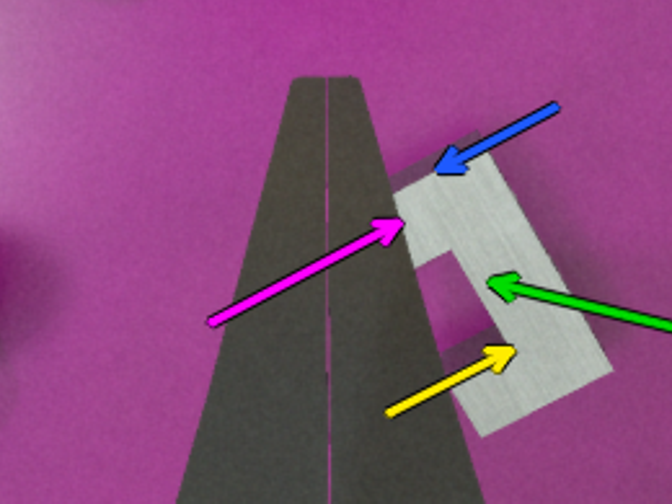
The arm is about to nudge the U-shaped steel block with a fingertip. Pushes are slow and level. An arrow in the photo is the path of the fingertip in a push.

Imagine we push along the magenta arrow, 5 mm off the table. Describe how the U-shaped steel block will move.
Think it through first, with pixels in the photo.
The push goes from (211, 322) to (398, 223).
In the photo, it goes mostly right.
The center of mass is at (488, 280).
The push's line passes above the center of mass.
Pushing right, above the center of mass, turns it clockwise.
Answer: It slides, and turns clockwise by about 15° (seen from above).
